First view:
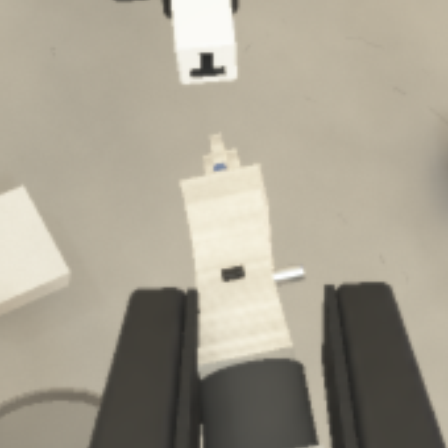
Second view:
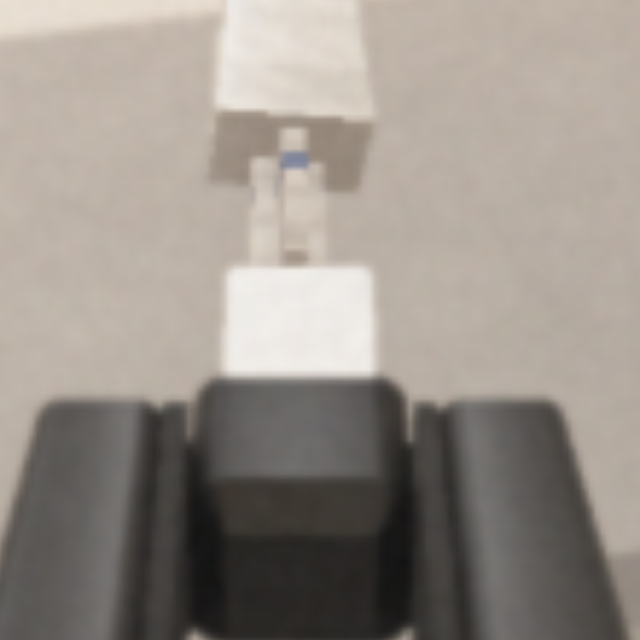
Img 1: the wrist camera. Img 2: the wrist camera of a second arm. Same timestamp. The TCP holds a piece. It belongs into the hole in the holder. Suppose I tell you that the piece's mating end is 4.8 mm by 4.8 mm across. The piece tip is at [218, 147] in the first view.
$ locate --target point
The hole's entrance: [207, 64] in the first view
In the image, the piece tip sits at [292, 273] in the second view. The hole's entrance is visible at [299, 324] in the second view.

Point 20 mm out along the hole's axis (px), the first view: [219, 186]
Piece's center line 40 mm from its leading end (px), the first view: [248, 363]
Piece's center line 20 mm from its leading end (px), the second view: [287, 47]
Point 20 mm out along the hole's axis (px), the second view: [299, 159]
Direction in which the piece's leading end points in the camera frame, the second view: [0.02, 0.86, -0.51]
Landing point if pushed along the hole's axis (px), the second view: [292, 375]
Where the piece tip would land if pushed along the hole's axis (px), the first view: [211, 81]
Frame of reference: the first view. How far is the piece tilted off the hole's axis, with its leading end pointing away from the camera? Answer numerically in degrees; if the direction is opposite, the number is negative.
+20
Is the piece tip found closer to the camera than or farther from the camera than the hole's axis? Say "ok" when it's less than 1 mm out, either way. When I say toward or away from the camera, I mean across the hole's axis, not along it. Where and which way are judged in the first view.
Farther
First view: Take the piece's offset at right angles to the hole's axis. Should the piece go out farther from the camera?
No
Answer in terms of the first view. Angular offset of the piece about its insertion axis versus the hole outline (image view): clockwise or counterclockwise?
counterclockwise
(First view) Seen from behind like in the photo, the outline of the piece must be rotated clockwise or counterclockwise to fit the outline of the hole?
clockwise
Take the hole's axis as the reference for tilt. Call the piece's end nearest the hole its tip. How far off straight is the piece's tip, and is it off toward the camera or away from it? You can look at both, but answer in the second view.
20°, away from the camera
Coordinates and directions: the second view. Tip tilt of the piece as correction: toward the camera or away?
As correction, the tip should be tilted 20° toward the camera.
